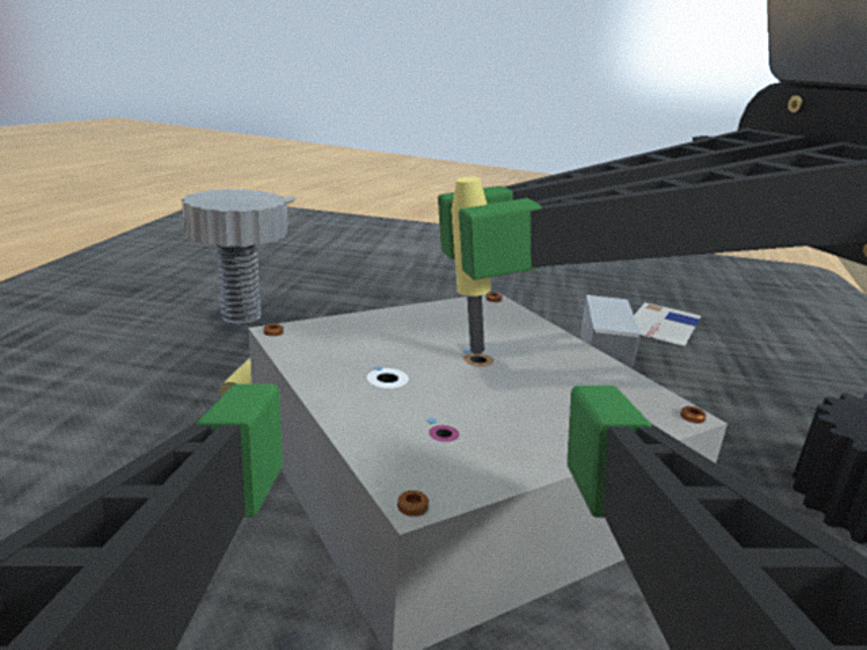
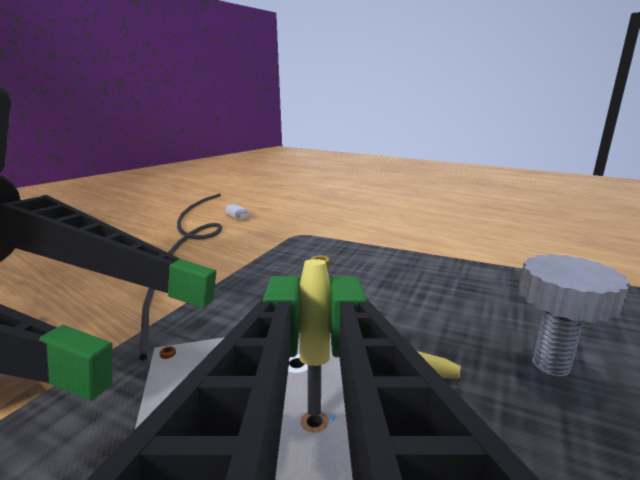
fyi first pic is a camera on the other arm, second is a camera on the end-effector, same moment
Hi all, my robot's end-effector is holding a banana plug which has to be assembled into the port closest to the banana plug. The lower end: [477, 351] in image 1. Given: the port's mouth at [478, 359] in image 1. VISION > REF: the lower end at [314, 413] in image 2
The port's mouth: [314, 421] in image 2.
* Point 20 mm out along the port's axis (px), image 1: [486, 290]
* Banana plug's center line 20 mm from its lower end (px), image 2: [314, 351]
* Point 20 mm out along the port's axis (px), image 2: [313, 365]
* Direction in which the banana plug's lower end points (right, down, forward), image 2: [-0.01, 0.98, 0.21]
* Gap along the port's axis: 0.24 cm
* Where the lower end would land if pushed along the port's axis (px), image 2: [314, 419]
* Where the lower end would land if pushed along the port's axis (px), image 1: [476, 359]
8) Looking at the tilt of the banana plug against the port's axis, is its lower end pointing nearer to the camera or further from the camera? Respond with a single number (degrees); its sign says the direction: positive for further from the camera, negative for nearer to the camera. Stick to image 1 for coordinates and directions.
2
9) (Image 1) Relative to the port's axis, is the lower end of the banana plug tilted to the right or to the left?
Right
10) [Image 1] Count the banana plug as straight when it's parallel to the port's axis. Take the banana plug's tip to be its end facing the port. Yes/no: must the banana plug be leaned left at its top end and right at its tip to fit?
no
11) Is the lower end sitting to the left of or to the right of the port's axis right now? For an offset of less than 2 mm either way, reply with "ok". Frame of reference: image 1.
ok
